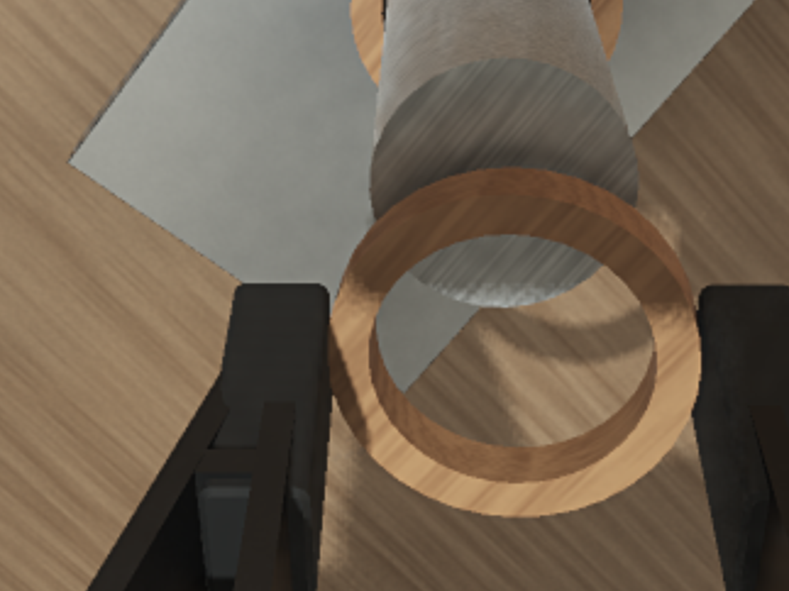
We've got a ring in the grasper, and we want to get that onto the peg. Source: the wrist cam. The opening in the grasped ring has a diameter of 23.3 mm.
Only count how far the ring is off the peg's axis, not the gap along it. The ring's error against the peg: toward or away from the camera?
Away
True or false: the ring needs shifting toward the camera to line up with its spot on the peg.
True
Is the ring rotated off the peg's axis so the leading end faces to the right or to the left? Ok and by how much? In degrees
right, 5°
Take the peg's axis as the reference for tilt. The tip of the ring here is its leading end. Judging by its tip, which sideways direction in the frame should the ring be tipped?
Left
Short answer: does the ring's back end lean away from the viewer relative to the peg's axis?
yes
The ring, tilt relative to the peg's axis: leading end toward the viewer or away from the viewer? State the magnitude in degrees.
toward, 2°
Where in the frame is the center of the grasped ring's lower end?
(514,330)
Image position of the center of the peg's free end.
(503,186)
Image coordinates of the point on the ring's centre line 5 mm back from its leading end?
(511,361)
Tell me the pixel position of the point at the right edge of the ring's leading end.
(697,322)
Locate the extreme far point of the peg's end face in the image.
(515,306)
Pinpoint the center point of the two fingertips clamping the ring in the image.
(511,340)
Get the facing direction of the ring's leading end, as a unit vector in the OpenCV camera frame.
[0.11, -0.45, 0.89]
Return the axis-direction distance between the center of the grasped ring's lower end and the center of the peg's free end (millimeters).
2.6 mm
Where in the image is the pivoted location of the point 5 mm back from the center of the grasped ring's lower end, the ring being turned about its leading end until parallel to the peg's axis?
(517,359)
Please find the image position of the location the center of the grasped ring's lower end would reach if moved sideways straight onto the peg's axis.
(504,199)
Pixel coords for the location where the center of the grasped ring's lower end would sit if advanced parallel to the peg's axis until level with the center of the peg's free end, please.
(513,316)
